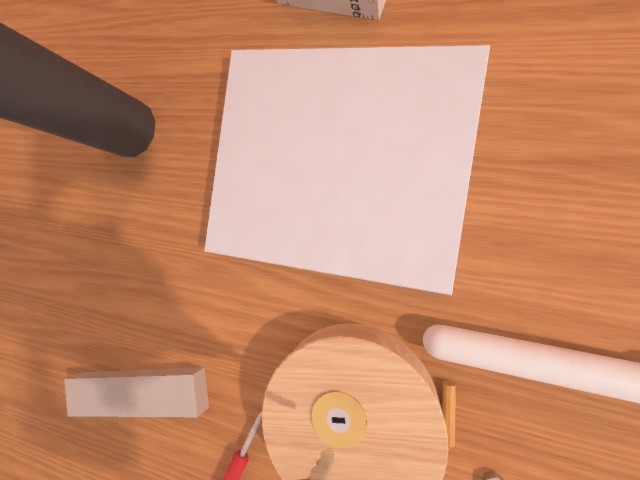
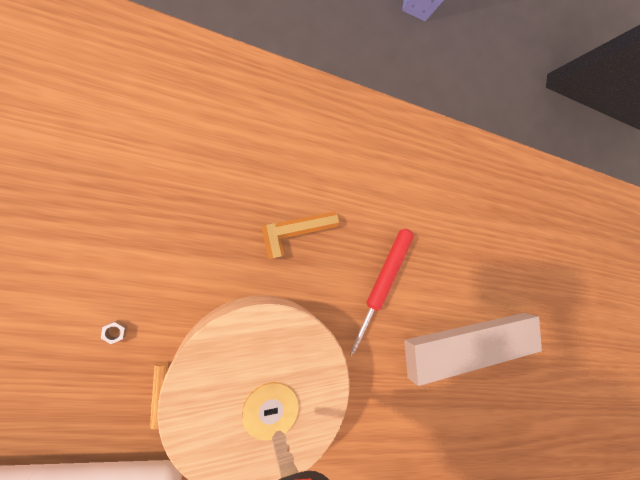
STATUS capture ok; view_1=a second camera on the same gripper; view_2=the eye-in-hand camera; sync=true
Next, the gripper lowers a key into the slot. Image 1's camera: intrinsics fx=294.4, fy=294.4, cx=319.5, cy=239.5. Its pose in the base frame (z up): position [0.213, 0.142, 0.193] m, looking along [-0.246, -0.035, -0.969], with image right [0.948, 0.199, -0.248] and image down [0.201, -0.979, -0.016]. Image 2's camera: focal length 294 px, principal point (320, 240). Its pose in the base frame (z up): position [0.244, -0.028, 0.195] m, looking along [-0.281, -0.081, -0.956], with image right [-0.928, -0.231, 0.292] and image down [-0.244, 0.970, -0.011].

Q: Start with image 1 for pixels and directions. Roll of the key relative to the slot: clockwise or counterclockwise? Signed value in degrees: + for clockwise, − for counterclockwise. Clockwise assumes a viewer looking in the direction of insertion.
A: 0
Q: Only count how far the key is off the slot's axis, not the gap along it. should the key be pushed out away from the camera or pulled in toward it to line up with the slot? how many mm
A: pulled in toward the camera, 1.7 mm
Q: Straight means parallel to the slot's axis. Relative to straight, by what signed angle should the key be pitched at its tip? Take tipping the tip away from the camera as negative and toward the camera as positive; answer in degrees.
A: +4°
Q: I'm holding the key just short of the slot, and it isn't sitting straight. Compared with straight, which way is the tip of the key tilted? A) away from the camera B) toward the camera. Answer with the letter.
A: A
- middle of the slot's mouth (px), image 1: (338, 420)
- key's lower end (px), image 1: (329, 451)
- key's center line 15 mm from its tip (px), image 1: (318, 472)
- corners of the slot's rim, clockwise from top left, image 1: (331, 416), (345, 417), (345, 423), (331, 422)
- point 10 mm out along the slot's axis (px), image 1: (334, 432)
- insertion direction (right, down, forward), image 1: [0.25, 0.02, 0.97]
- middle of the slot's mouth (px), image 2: (271, 411)
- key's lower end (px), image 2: (278, 433)
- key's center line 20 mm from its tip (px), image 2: (289, 471)
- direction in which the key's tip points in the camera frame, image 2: [-0.34, -0.09, 0.94]
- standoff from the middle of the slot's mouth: 20.5 mm
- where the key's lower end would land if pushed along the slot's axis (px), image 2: (271, 408)
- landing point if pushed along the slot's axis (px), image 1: (337, 423)
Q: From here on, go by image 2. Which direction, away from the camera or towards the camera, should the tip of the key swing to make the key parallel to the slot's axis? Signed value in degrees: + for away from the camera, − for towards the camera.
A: +6
